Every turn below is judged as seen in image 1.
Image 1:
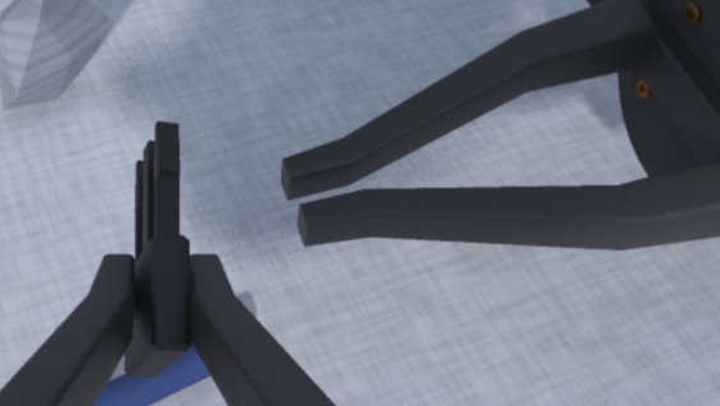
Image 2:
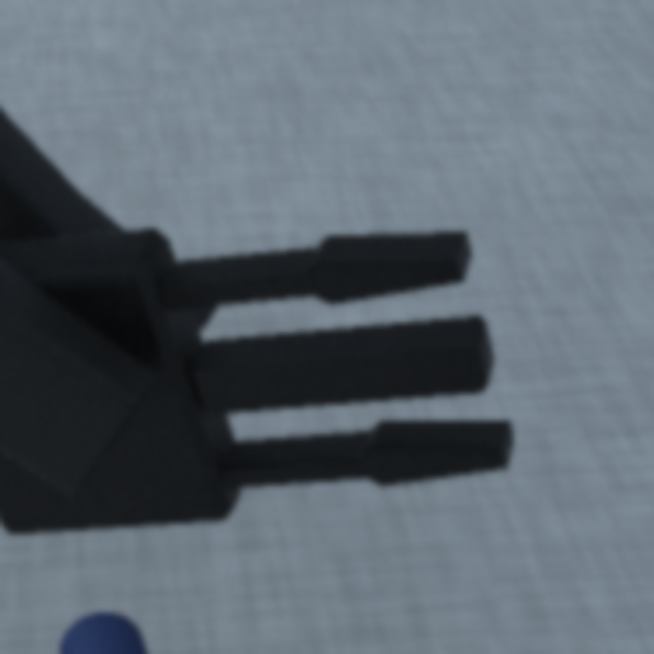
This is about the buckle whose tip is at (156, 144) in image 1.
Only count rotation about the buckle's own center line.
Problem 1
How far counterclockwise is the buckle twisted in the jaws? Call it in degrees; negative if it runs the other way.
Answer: -14.0
